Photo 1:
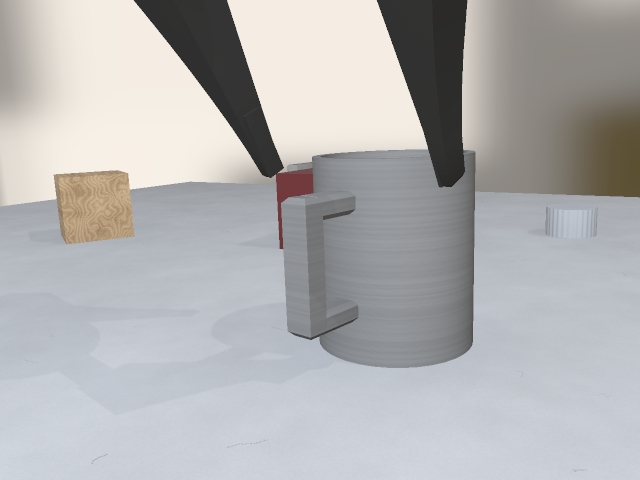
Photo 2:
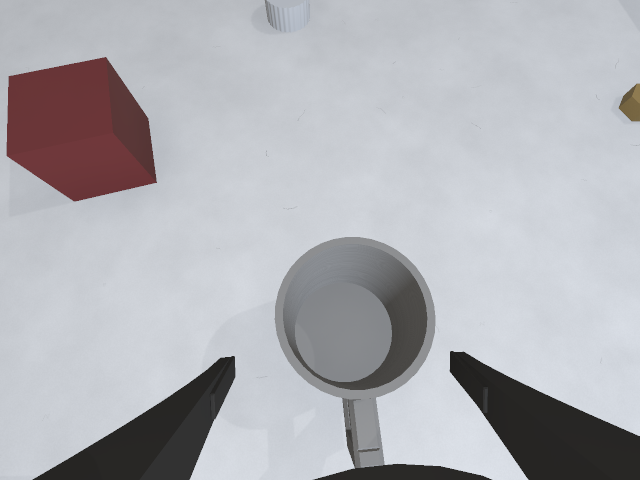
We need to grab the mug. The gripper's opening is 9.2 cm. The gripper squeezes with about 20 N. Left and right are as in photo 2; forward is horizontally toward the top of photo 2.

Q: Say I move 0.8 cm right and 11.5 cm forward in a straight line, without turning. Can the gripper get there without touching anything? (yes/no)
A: yes
